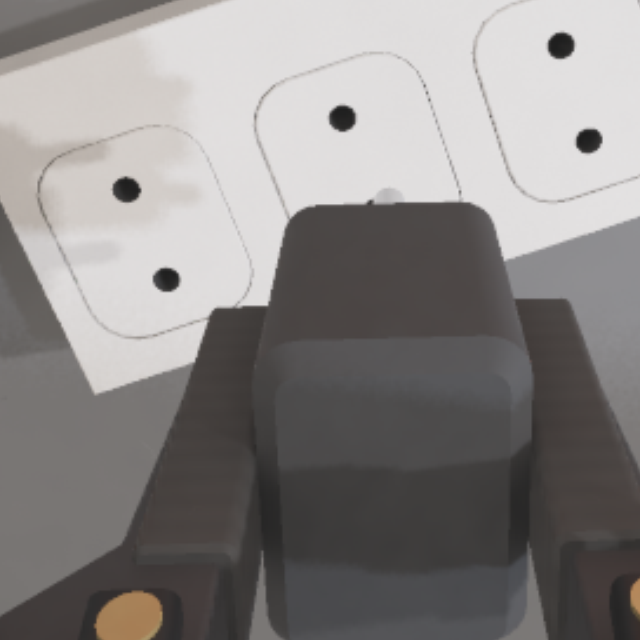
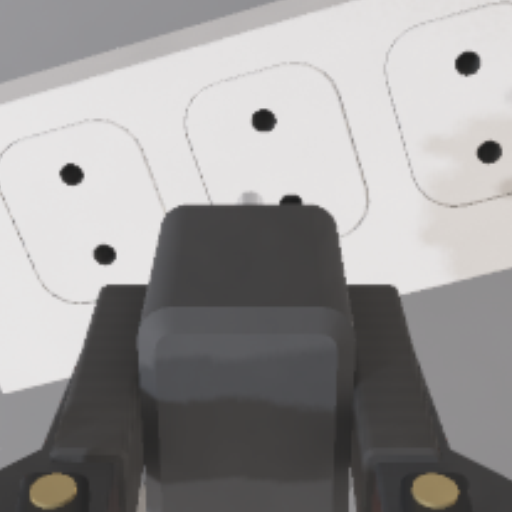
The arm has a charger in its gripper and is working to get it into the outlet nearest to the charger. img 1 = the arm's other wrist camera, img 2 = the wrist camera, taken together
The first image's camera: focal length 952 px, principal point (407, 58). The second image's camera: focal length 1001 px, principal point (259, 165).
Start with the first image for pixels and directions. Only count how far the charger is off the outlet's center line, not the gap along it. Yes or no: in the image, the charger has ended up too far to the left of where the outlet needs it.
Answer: No
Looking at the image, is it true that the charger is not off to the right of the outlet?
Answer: No
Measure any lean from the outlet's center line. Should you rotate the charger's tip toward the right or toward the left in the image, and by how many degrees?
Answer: Toward the left, 2°
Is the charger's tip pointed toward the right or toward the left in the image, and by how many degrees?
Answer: Toward the right, 2°
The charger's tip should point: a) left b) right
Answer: a
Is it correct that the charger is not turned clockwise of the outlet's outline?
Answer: No
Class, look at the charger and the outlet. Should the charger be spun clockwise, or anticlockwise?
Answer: anticlockwise
